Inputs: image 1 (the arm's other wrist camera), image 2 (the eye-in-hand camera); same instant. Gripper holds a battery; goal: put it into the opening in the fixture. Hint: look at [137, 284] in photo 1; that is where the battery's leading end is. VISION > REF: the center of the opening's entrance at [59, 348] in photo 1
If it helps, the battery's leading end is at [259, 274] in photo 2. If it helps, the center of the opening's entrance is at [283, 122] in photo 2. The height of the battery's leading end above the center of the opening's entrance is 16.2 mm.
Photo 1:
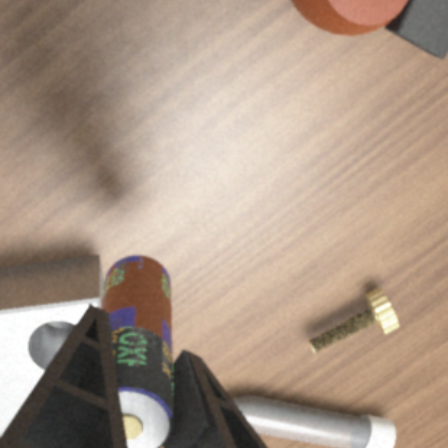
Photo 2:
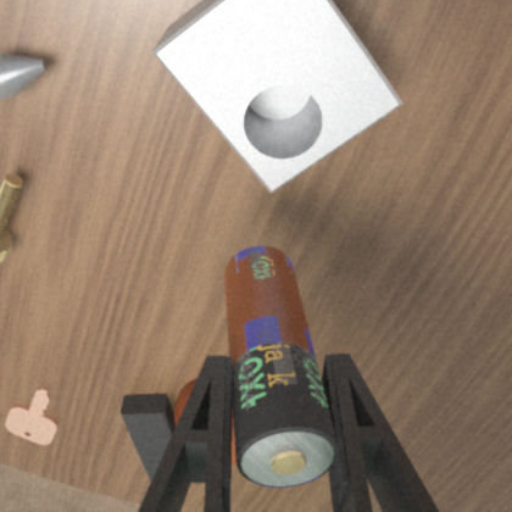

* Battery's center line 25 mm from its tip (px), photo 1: [134, 324]
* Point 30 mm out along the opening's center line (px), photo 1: [54, 397]
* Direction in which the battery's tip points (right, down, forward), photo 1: [0.04, -0.42, 0.91]
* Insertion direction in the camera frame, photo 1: [-0.04, -0.42, 0.91]
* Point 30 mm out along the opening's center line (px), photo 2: [290, 167]
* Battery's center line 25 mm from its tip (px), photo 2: [267, 326]
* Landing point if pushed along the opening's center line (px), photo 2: [258, 245]
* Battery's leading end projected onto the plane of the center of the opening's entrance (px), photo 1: [135, 262]
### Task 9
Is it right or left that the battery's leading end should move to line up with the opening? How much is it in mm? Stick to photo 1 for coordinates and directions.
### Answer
25.9 mm left
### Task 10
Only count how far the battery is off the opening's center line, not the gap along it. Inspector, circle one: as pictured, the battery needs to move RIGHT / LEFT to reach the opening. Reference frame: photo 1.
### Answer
Left
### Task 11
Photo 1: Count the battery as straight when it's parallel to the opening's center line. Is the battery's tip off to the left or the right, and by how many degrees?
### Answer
The right, 5°
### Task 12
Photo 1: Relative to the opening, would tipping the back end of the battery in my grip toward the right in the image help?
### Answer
Yes
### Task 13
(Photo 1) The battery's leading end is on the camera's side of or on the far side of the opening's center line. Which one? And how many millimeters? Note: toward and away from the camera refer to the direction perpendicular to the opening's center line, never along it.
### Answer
34.4 mm to the camera's side
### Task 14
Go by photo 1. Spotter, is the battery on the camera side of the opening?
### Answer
Yes
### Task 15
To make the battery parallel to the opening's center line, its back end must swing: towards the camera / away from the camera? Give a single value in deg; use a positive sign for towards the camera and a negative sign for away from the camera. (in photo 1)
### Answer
0
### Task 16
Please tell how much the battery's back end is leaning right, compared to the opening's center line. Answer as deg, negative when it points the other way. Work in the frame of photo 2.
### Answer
4
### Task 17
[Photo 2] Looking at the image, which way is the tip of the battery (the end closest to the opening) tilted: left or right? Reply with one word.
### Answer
left
